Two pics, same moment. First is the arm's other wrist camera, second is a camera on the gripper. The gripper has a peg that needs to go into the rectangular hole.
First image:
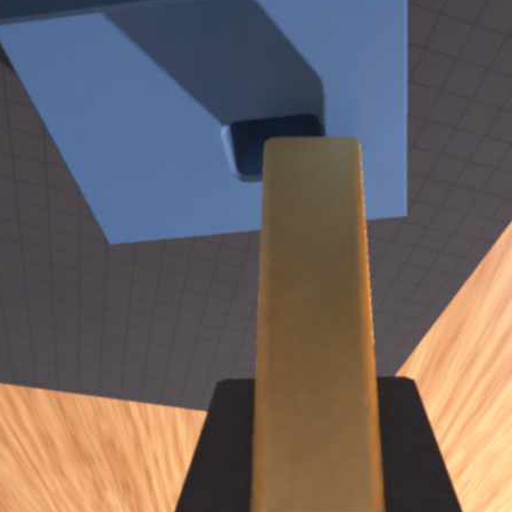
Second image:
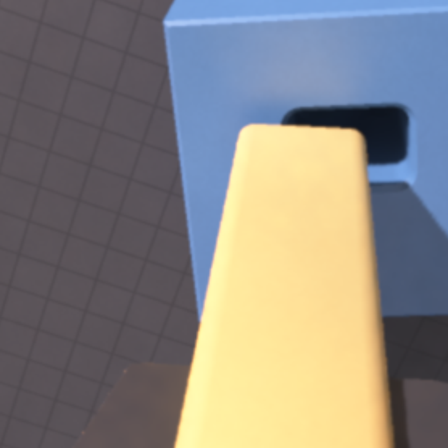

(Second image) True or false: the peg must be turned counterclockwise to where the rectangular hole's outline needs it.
True
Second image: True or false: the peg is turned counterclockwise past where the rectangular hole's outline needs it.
False
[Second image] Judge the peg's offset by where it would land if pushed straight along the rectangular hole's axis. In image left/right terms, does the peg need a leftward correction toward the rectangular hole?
No
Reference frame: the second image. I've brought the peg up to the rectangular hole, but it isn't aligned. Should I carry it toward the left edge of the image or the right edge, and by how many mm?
The right edge, 8 mm
